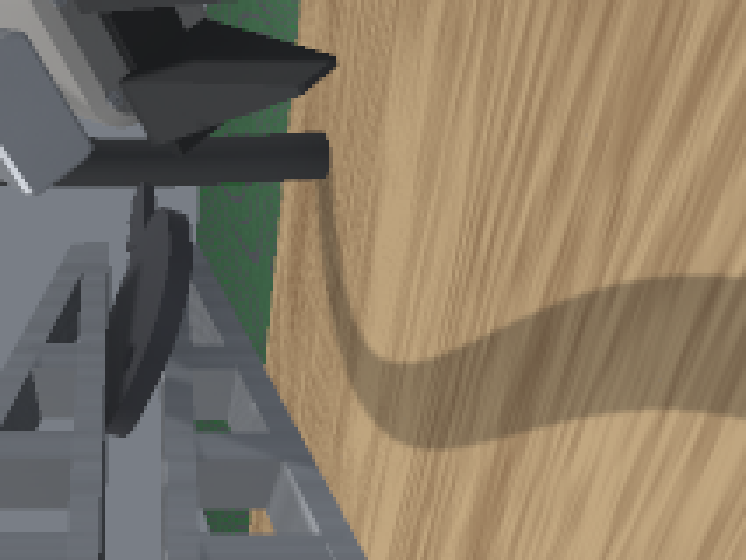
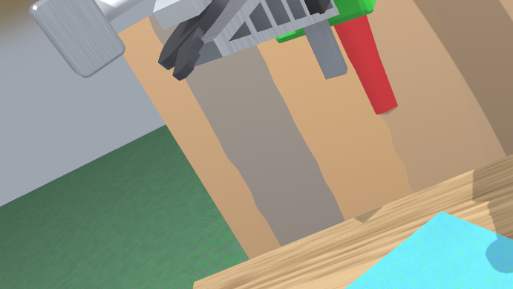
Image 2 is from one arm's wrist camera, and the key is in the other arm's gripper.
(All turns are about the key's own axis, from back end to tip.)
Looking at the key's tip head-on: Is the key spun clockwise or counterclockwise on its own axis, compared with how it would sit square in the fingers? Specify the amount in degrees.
counterclockwise, 20°

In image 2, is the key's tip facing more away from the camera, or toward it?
toward

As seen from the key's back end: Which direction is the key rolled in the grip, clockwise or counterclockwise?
clockwise

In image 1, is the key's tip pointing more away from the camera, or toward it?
away

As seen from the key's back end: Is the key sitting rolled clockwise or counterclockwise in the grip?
clockwise

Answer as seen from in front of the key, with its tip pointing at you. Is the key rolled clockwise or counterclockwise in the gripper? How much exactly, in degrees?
counterclockwise, 20°
